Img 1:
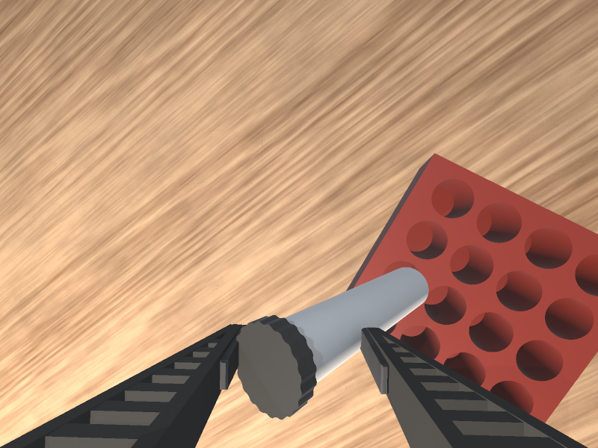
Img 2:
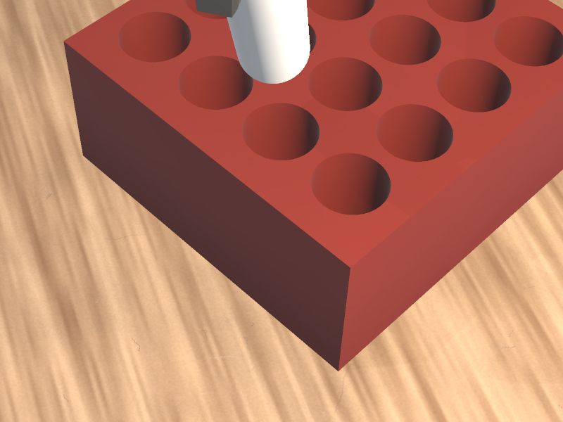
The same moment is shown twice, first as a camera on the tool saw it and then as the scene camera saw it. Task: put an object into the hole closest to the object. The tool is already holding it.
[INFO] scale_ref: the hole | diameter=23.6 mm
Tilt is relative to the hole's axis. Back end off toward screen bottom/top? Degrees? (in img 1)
Toward screen bottom, 3°

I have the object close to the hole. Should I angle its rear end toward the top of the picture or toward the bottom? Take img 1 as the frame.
Top

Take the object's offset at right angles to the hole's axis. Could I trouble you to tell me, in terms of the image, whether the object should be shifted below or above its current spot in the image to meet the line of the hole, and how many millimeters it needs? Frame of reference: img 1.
Below, 2.9 mm

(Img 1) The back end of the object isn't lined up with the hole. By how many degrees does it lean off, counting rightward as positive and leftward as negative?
-27°

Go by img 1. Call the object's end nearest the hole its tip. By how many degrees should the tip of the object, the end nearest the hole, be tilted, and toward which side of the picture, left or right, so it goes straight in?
27° to the left

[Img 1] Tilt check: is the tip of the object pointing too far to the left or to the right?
right
